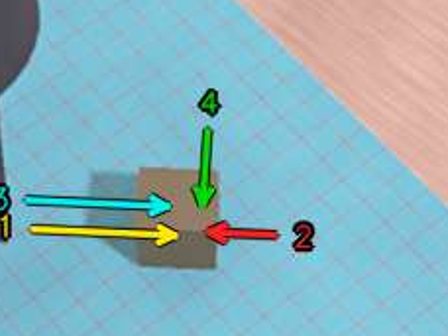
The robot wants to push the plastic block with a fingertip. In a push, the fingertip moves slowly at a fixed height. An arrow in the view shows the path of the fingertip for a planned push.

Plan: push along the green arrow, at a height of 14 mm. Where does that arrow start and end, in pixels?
From [207, 130] to [202, 204]

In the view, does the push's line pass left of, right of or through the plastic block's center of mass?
Right of it

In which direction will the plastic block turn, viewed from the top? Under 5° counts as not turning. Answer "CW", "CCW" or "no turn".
CW
